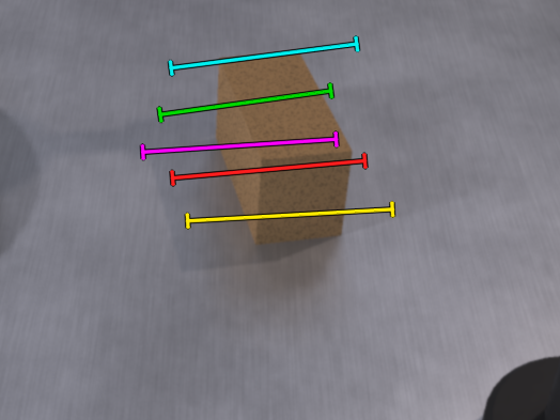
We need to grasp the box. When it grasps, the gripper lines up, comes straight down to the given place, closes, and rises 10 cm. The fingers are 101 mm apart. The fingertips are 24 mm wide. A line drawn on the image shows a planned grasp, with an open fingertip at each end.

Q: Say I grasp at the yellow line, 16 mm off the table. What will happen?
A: It's held firmly, and lifts cleanly.
